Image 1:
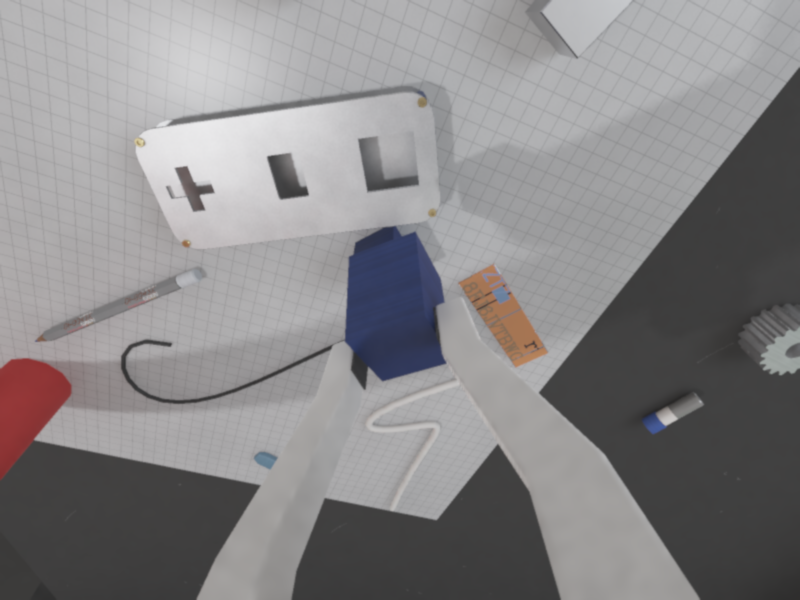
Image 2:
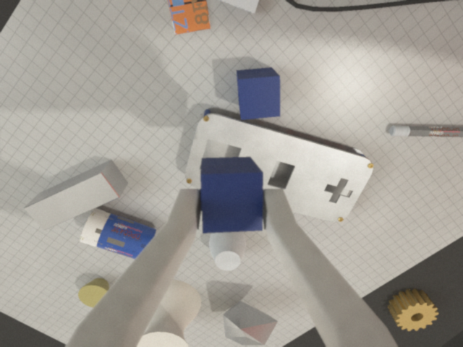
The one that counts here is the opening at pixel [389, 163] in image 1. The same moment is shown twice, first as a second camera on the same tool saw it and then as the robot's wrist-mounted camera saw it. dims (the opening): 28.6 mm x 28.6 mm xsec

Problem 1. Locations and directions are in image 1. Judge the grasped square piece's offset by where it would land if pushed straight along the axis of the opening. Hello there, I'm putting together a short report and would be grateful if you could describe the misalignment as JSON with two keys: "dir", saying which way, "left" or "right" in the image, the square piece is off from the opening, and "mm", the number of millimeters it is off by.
{"dir": "right", "mm": 4.0}
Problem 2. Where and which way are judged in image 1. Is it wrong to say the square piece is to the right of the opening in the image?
No
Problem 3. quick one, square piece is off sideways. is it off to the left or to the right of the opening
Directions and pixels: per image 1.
to the right
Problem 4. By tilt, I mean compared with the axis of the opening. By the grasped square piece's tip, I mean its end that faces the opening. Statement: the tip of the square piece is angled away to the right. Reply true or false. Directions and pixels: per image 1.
false
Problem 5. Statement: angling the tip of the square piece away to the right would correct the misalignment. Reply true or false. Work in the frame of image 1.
true
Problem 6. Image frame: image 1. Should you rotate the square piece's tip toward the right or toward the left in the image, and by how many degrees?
Toward the right, 3°
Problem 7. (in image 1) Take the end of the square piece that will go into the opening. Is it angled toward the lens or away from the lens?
Toward the lens
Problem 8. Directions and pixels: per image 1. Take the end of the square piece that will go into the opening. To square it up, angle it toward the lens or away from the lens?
Away from the lens
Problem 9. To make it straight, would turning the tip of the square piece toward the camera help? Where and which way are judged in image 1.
No
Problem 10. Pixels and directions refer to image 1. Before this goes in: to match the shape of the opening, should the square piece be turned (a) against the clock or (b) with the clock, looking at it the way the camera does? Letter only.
b
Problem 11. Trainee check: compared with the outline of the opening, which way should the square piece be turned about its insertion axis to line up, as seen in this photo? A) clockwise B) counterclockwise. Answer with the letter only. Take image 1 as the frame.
A
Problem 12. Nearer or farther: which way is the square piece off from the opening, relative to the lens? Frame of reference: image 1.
Farther
